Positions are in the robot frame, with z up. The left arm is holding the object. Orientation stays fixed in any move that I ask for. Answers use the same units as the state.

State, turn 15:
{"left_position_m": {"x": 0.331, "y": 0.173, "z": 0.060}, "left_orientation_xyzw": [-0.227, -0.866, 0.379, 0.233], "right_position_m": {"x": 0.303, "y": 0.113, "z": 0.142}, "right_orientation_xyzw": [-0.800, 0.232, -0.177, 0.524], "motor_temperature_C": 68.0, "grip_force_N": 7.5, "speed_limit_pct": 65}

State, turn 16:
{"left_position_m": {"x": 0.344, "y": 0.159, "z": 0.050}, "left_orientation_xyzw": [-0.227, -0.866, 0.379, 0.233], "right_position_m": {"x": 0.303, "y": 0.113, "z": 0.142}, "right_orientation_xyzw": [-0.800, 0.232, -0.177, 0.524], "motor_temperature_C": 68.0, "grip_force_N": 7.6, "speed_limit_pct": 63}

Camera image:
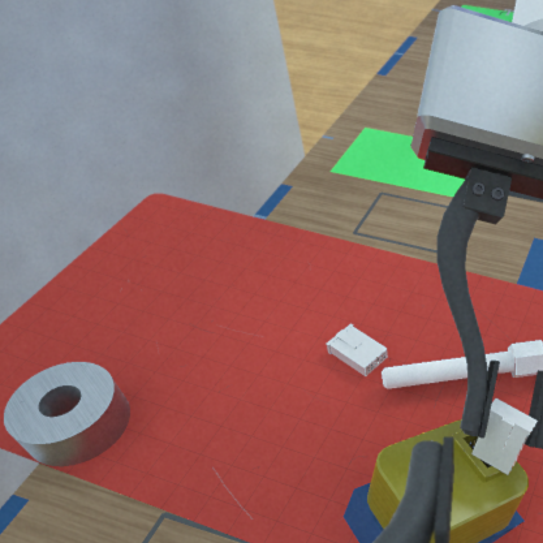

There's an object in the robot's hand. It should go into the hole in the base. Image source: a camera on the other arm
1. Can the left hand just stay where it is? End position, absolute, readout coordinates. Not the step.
{"x": 0.344, "y": 0.159, "z": 0.050}
